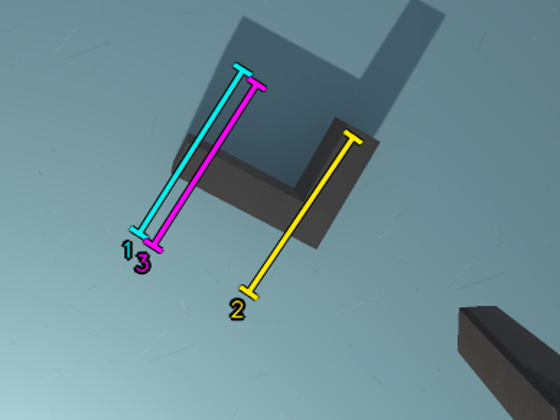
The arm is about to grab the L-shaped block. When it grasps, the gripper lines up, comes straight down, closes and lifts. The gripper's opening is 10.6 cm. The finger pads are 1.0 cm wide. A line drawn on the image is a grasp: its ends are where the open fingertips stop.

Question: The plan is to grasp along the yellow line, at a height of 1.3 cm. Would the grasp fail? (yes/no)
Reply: yes
